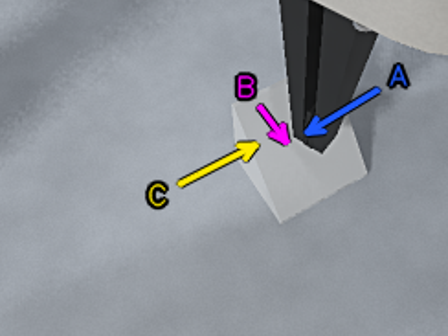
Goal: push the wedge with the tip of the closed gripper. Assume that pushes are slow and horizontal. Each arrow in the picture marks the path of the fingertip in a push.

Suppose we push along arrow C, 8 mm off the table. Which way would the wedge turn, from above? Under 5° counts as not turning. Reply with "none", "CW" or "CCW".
CW
